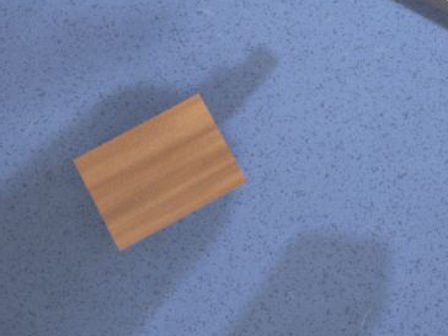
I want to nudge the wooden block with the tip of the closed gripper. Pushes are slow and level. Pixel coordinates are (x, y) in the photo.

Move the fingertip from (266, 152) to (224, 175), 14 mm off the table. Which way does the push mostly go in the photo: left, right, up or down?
left

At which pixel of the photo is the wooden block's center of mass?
(161, 169)

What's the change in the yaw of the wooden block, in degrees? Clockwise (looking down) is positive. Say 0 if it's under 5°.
17
